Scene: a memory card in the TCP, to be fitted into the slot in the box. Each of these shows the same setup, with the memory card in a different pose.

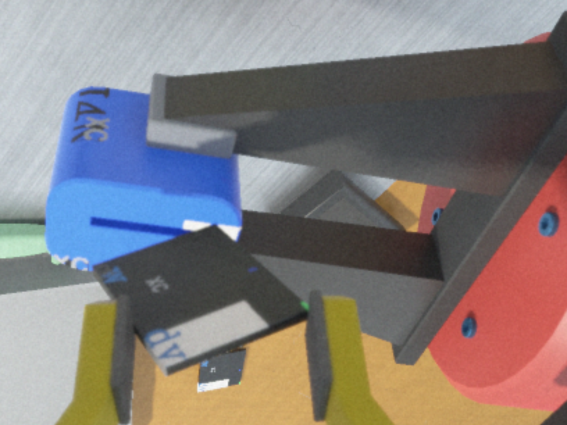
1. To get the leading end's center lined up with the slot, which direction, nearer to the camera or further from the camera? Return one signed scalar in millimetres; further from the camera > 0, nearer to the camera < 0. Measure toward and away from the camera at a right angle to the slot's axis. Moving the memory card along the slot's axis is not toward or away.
8.4
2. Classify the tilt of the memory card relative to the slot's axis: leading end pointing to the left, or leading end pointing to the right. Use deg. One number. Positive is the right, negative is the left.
-24
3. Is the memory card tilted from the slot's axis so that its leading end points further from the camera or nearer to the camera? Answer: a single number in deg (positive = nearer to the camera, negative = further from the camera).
-21
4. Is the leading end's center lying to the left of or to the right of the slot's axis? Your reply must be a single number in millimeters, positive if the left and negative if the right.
-0.7
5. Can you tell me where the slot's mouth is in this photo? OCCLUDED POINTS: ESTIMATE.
[152, 229]
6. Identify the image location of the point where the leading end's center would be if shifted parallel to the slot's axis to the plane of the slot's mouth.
[158, 197]

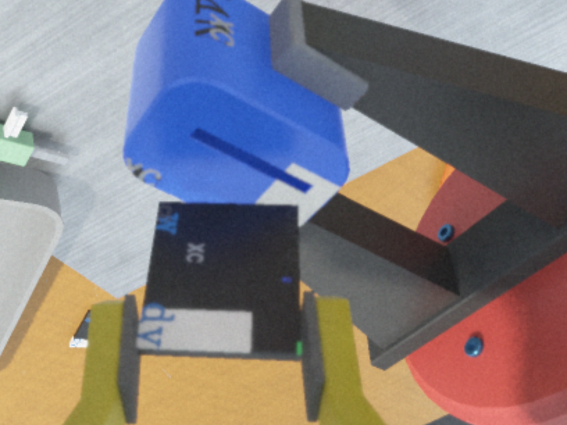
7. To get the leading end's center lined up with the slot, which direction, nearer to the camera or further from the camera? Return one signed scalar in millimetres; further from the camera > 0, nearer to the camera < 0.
-4.0
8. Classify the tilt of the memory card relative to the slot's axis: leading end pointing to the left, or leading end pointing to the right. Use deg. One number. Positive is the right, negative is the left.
3
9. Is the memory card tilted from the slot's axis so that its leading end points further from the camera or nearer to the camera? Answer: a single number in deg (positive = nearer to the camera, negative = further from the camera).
-3
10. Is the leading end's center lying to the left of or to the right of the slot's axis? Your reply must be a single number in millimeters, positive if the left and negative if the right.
4.5
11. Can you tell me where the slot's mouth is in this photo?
[253, 162]
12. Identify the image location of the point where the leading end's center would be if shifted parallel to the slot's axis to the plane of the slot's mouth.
[228, 180]

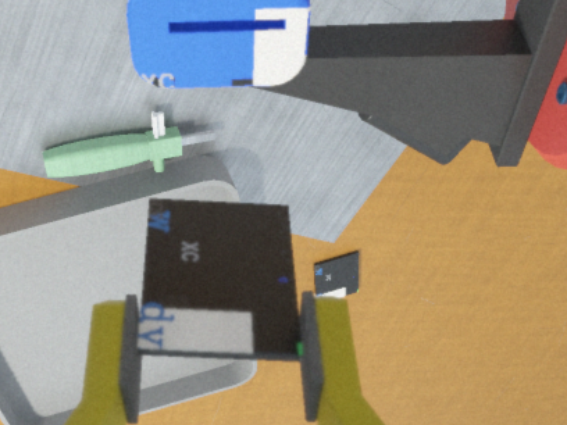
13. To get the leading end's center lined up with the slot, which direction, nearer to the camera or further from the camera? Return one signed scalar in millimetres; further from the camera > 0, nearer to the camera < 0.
-4.7
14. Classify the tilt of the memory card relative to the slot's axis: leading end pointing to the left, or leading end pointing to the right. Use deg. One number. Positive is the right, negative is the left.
0
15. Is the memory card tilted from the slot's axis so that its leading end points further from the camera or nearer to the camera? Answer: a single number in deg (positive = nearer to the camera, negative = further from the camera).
0
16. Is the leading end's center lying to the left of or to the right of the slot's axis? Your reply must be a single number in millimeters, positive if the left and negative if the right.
2.5
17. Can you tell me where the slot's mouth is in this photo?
[227, 26]
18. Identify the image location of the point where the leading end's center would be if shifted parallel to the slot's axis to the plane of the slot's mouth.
[215, 47]

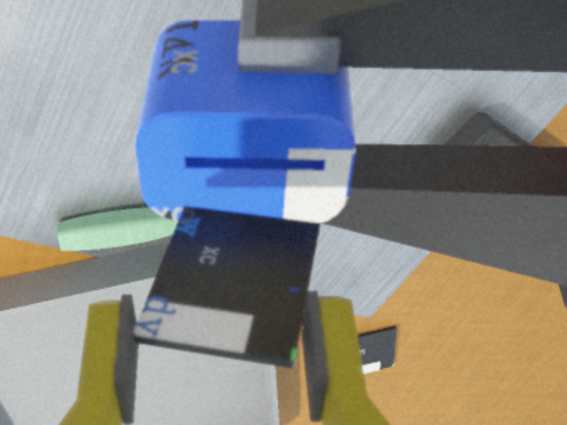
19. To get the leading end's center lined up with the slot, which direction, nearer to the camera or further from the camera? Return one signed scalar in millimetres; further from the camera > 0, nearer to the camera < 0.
-5.5
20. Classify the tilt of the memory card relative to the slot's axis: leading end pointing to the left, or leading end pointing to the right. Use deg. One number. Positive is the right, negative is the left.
9
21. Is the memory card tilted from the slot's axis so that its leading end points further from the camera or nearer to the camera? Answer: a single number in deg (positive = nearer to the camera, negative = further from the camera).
-6
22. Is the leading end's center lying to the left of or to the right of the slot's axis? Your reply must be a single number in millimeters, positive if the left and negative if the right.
0.1
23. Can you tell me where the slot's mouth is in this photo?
[254, 164]
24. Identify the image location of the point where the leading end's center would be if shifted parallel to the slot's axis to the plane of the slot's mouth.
[252, 188]

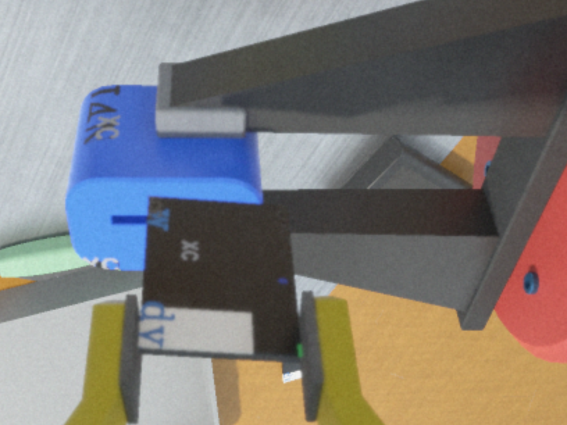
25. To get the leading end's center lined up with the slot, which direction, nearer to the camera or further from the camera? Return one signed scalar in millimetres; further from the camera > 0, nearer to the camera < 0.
13.1
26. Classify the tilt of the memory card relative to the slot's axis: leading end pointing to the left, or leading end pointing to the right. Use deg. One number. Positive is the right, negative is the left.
0
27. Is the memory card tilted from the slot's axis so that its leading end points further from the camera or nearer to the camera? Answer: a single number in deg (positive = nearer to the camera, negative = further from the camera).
0
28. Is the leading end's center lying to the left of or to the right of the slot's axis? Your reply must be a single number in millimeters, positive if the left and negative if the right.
-8.0
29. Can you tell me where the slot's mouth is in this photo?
[173, 220]
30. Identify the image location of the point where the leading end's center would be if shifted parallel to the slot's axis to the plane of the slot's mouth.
[216, 168]

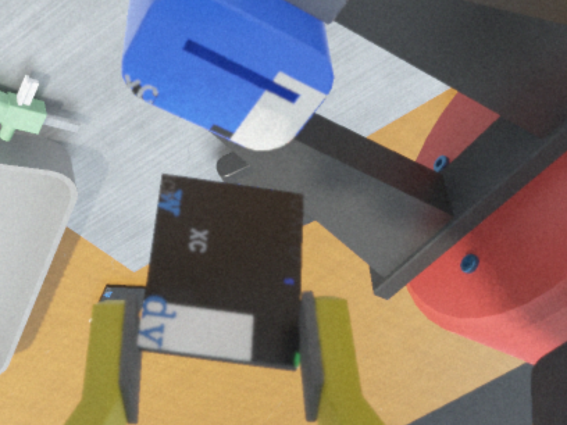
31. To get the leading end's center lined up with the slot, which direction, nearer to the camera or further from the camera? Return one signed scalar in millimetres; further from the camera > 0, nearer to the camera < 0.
-3.3
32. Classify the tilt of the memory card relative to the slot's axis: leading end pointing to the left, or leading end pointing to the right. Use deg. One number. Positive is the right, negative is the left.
5
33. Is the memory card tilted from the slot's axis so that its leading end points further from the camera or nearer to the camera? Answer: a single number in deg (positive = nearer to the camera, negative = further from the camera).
9
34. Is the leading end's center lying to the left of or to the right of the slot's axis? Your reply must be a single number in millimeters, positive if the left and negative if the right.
2.6
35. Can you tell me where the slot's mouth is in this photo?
[242, 73]
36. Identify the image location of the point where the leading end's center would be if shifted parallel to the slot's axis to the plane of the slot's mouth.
[229, 88]

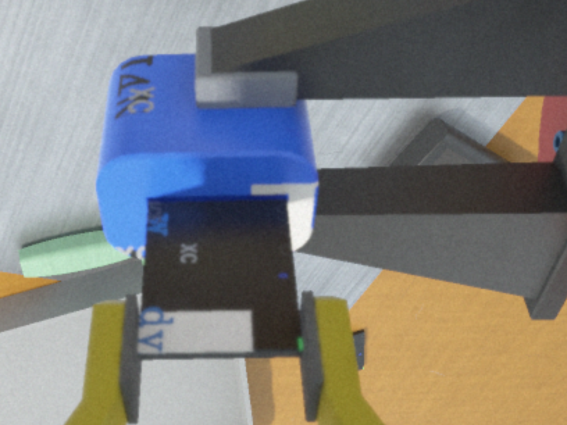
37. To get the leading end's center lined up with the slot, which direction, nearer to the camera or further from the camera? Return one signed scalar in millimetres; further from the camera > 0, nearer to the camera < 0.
0.0
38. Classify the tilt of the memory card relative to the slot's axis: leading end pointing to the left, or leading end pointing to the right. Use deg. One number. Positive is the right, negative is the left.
0
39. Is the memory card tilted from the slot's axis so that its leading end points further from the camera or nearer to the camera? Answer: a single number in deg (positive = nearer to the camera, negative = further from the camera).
0
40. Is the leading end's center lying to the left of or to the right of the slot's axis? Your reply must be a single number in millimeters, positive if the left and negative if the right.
0.0
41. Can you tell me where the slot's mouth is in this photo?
[217, 201]
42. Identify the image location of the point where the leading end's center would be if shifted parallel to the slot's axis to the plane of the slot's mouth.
[217, 201]

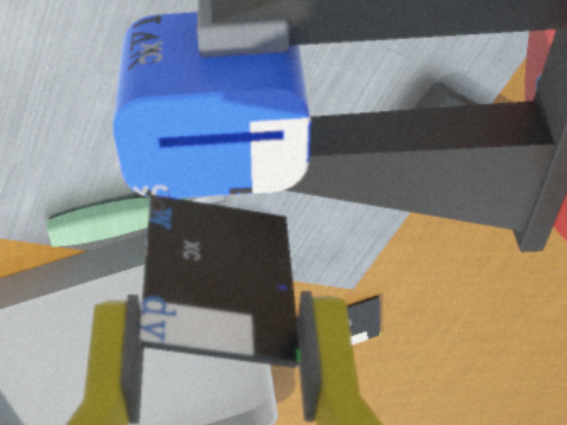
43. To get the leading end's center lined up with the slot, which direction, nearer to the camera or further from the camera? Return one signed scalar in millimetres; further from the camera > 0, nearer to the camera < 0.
2.3
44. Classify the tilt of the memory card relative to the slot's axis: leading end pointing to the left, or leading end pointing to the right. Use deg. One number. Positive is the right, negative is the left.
0
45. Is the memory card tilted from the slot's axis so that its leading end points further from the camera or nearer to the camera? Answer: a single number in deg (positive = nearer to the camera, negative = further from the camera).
-2
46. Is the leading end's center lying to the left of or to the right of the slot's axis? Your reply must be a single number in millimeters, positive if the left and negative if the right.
0.8
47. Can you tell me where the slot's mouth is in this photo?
[221, 139]
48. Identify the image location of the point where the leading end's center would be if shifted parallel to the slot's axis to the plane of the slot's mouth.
[216, 129]
